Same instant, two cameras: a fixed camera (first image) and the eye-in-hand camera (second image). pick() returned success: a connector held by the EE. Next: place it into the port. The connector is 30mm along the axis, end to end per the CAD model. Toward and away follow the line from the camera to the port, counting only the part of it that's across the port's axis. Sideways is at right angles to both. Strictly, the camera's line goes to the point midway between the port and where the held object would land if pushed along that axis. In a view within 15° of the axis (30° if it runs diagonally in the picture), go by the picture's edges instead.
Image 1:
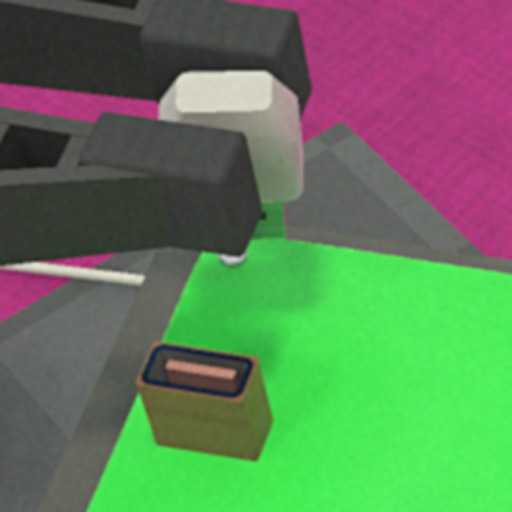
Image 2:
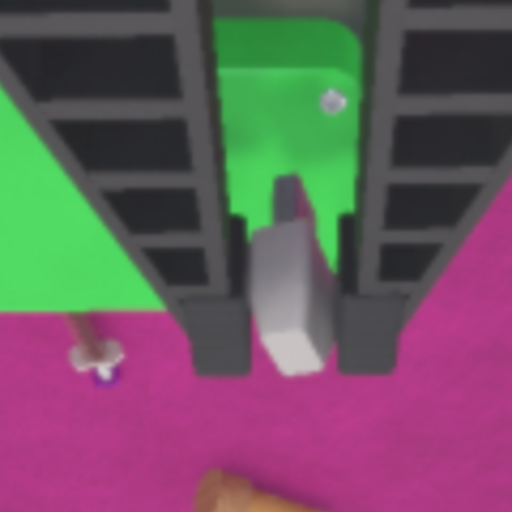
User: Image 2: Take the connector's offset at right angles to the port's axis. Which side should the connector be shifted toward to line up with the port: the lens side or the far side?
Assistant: the far side
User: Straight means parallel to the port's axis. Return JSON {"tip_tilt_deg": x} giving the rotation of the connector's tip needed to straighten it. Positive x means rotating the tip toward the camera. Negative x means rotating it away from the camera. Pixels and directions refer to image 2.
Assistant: {"tip_tilt_deg": -4}
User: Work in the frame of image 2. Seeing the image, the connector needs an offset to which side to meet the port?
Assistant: The left
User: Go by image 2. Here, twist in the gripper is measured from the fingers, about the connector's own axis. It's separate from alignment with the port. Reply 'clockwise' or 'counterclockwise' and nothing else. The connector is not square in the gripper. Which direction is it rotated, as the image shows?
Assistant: counterclockwise
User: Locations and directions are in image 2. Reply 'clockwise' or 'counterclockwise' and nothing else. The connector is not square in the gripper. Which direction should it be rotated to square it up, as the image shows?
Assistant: clockwise
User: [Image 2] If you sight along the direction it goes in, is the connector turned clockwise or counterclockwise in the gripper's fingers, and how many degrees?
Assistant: Counterclockwise, 16 degrees
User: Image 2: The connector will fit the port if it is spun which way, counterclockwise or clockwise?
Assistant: clockwise
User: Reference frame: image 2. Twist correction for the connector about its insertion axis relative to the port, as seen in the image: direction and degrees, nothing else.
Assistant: clockwise 17°
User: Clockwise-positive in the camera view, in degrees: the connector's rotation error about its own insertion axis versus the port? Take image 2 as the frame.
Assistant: -17°
